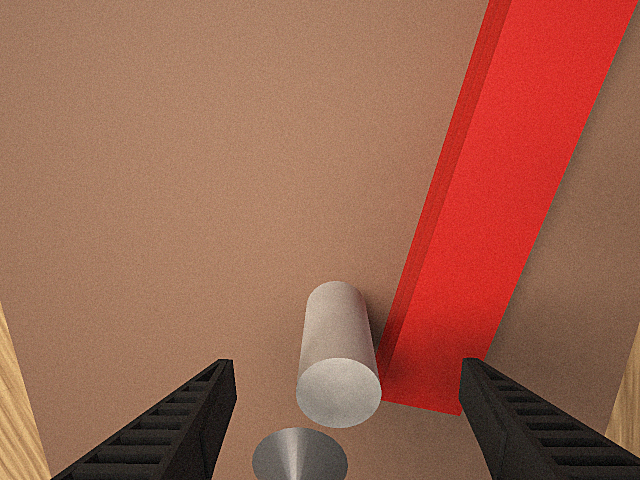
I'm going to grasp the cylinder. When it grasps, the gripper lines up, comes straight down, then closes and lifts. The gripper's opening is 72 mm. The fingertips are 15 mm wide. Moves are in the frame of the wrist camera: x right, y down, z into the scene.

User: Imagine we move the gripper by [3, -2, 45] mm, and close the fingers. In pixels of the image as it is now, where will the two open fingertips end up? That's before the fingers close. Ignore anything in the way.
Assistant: [263, 338] and [428, 336]

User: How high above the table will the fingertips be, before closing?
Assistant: 47 mm

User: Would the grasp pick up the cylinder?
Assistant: Yes.

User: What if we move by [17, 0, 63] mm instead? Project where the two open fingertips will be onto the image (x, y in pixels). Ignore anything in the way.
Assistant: [299, 331] and [447, 330]
